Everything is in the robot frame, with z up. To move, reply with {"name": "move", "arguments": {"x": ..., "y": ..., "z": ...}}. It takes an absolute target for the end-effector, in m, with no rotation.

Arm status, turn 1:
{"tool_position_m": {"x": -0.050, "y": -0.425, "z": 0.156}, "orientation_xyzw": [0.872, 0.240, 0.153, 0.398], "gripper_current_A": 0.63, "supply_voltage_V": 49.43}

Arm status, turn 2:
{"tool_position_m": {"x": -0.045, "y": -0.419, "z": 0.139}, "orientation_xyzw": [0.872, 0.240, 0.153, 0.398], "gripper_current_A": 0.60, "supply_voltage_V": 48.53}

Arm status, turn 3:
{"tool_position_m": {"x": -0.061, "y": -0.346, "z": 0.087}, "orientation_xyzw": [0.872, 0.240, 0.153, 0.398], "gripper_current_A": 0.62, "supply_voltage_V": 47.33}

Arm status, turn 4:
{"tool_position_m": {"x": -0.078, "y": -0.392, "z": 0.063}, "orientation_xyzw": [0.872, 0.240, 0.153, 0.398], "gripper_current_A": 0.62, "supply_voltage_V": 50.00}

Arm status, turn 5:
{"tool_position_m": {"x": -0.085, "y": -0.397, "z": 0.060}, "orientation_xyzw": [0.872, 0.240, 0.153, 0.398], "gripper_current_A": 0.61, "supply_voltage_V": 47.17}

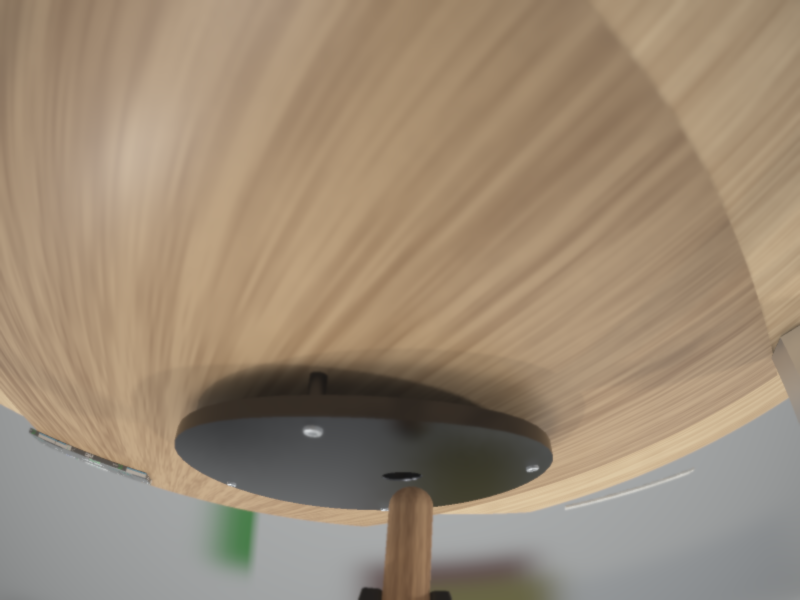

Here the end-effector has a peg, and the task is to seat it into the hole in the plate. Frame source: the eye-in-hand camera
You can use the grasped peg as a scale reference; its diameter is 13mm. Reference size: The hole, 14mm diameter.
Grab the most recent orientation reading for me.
[0.872, 0.240, 0.153, 0.398]
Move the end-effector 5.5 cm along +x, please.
{"name": "move", "arguments": {"x": -0.030, "y": -0.397, "z": 0.060}}
